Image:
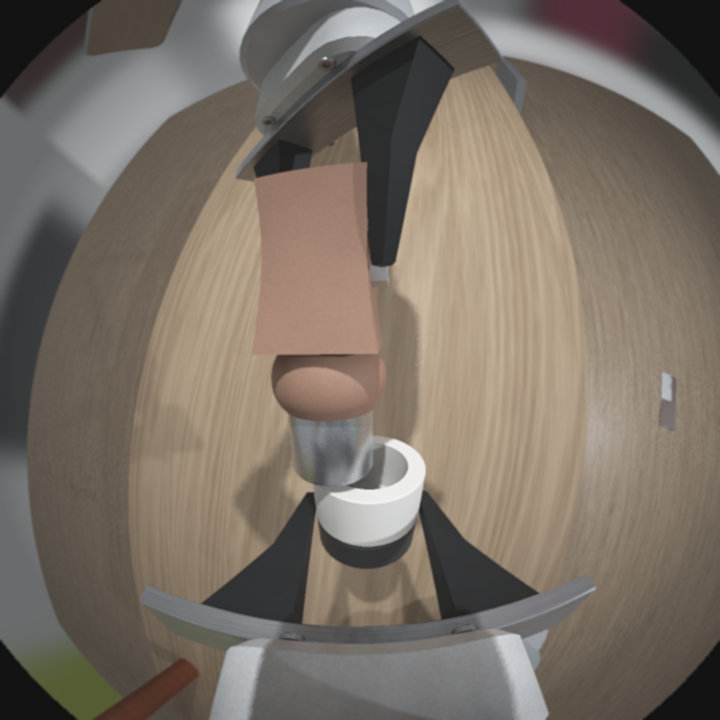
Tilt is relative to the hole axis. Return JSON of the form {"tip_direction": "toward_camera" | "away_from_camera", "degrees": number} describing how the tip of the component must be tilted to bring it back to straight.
{"tip_direction": "away_from_camera", "degrees": 8}
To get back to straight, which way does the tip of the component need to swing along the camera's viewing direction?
Away from the camera
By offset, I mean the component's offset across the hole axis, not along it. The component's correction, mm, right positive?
12 mm
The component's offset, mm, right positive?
-12 mm
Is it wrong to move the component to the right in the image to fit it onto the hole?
No
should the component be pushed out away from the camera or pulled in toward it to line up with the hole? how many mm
pushed out away from the camera, 5 mm
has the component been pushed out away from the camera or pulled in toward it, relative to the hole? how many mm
pulled in toward the camera, 5 mm
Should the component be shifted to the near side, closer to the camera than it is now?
No
